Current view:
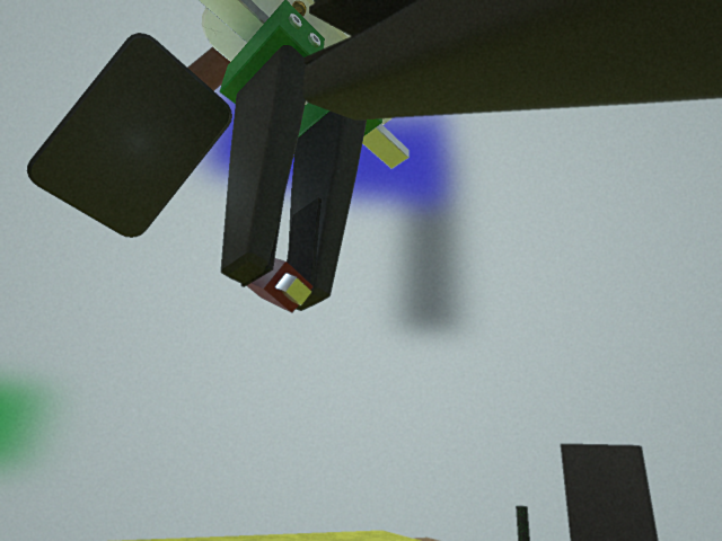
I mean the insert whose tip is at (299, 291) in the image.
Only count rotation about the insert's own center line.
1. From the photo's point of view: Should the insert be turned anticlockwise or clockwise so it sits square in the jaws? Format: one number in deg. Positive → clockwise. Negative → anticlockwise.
-13

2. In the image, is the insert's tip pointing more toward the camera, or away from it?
Toward
